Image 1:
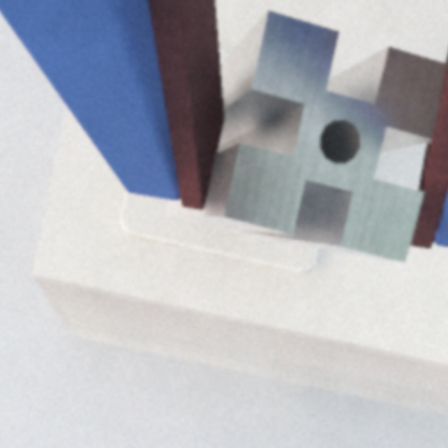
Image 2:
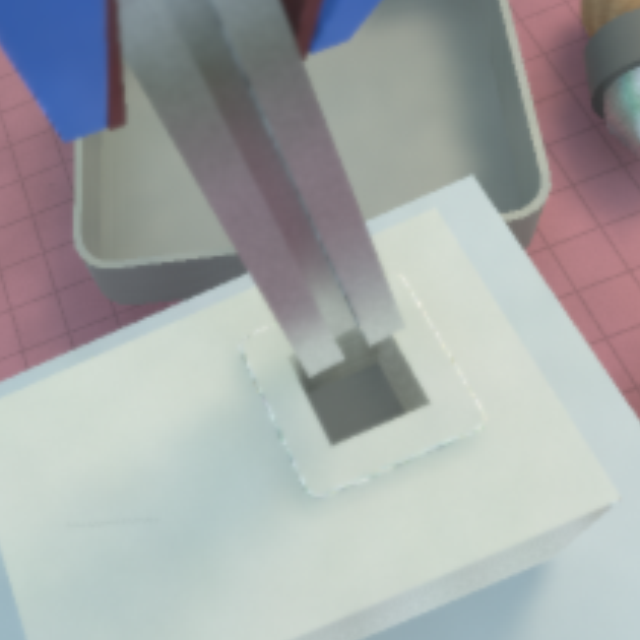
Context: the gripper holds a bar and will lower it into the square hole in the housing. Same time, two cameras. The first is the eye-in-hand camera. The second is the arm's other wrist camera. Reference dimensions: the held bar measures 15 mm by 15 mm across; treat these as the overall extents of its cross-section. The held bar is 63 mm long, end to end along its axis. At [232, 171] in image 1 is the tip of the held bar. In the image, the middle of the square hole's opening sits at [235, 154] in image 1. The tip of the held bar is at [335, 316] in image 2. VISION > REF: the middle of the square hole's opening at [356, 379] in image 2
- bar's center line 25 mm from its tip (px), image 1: [261, 163]
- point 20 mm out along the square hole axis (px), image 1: [242, 98]
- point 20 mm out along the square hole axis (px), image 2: [357, 326]
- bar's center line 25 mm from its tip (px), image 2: [282, 205]
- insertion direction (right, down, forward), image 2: [0.20, 0.39, 0.90]
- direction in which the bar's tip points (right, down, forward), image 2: [0.42, 0.53, 0.74]
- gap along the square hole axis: 11.2 mm
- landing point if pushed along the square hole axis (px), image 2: [337, 346]
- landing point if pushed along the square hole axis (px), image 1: [229, 197]

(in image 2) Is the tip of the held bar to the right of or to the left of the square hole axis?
left

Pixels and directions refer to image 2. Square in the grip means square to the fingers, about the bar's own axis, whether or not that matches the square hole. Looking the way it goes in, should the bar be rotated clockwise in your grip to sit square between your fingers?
No

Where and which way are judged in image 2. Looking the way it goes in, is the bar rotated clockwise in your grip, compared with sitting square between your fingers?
Yes

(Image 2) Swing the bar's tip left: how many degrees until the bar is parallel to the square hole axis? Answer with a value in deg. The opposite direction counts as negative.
14

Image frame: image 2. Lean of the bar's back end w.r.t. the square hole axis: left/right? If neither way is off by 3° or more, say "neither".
left

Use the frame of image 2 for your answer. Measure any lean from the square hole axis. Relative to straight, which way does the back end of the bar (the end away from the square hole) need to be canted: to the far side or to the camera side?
Camera side

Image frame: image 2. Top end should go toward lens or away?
toward

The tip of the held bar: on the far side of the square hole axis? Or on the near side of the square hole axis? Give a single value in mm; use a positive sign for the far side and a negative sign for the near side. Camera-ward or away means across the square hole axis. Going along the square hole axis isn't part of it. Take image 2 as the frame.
5.6

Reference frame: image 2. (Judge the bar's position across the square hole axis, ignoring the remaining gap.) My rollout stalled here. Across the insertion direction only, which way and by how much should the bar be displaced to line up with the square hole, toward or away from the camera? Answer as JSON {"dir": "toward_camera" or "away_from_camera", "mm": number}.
{"dir": "toward_camera", "mm": 5.6}
